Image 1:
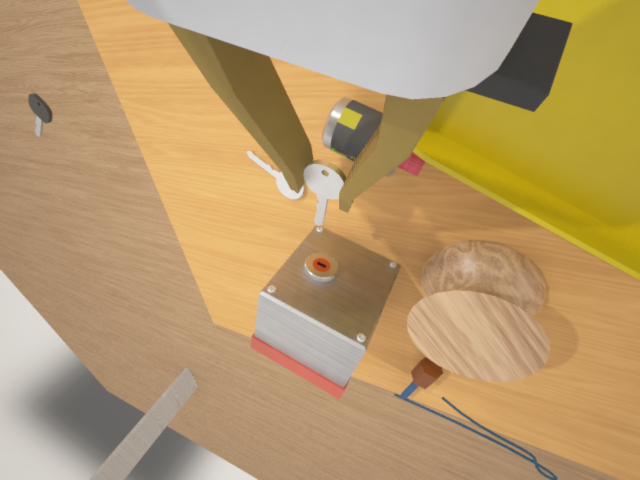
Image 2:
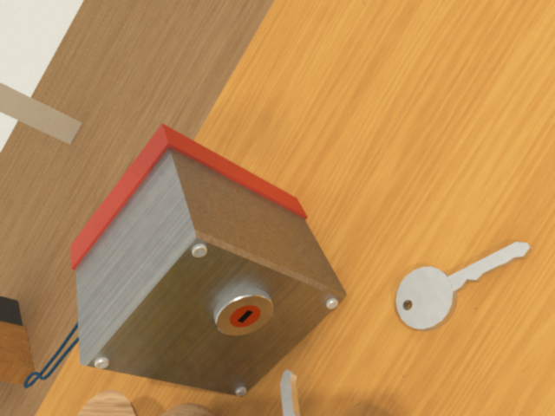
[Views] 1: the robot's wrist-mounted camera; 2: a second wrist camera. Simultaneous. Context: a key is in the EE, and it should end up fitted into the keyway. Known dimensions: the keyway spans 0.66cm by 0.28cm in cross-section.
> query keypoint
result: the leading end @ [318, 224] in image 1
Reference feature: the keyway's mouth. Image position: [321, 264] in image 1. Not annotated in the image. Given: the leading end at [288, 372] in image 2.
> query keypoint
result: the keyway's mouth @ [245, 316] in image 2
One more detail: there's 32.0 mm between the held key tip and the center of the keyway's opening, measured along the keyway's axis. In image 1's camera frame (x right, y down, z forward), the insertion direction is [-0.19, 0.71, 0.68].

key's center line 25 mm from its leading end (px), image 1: [322, 198]
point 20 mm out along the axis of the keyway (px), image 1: [327, 244]
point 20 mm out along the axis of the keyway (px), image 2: [260, 360]
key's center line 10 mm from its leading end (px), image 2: [291, 397]
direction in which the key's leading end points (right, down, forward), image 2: [-0.08, -0.50, 0.86]
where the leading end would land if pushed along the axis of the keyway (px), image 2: [259, 299]
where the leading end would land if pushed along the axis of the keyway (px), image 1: [309, 259]
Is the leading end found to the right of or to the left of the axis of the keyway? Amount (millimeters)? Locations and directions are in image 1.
9.2 mm left
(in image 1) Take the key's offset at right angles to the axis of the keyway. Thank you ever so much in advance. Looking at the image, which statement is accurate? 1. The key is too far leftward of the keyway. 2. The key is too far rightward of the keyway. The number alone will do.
1
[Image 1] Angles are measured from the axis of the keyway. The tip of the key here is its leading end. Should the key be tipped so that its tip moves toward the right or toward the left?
Its tip should move toward the left.
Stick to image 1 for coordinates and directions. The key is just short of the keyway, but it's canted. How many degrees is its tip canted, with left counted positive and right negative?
-2°
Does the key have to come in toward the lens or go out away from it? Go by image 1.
in
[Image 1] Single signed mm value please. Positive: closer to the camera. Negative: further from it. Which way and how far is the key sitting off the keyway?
-1.9
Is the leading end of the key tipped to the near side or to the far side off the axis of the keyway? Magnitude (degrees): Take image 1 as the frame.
17° to the far side
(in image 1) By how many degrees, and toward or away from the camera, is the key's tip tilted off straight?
17 degrees, away from the camera.
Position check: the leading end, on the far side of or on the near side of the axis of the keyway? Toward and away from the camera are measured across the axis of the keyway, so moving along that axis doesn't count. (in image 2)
near side
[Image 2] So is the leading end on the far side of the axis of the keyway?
no
